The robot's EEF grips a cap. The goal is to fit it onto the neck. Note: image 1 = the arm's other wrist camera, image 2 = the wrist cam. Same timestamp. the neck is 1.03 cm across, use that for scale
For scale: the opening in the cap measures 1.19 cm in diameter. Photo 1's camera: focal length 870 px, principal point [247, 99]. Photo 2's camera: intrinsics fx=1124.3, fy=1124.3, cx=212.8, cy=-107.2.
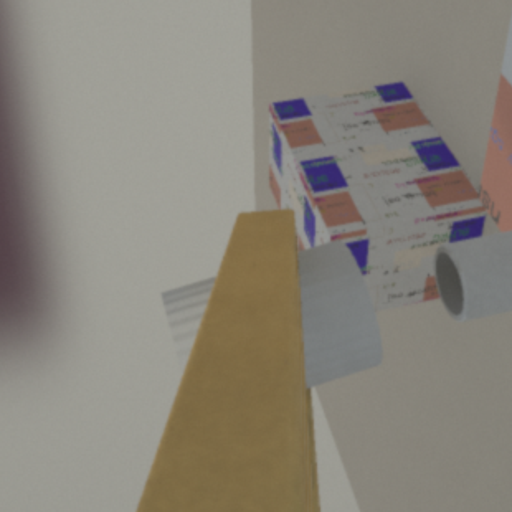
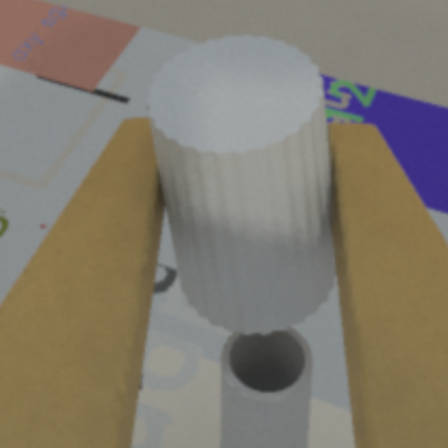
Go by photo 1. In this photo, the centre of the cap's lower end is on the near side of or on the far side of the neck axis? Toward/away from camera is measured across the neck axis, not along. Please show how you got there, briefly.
Photo 1: leading end at [357, 301], neck at [449, 283]
Photo 2: leading end at [258, 267], neck at [267, 358]
Let g be the gap along the axis, d the offset away from photo 1's camera, and s the offset downward in photo 1
s ≈ -0.2 mm
In photo 1 it looks 12.2 mm out along the axis: 0.93 g + 0.36 d = 12.2
In photo 2 it looks -1.3 mm across the axis (right is positive): -0.54 d - 0.84 s = -1.3
Solving: g = 12.1 mm, d = 2.7 mm
Answer: Far side
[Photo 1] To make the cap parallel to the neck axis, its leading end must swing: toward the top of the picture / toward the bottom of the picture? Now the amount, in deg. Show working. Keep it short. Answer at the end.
Leading end at [357, 301]
20 mm back along its center line: [213, 346]
If it were straight, that would be at [211, 332]
The difference has a component of 14.4 px toward the bottom of the picture
At about 7.98 px/mm, that's 14.4 / 7.98 = 1.8 mm
Its tail end leans asin(1.8 / 20) = 5° that way, so its leading end points toward the top of the picture
Answer: 5 degrees down
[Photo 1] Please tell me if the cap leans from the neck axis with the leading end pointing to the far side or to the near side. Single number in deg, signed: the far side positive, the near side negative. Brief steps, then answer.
If it were straight, the cap would be seen about 75° from end-on
It's seen about 79° from end-on
Its tail end leans 79 - 75 = 4° to the far side, so its leading end points to the near side
Answer: -4
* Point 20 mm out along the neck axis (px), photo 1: [305, 313]
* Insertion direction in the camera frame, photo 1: [0.97, -0.16, 0.18]
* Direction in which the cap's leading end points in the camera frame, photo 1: [0.96, -0.26, 0.14]
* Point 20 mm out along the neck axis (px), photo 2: [271, 233]
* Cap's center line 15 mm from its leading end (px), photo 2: [244, 164]
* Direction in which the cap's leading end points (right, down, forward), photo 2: [0.11, 0.85, 0.51]
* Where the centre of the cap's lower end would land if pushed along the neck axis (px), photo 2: [256, 340]
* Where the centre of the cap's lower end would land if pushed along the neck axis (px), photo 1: [442, 283]
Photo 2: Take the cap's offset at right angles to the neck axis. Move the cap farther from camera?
No
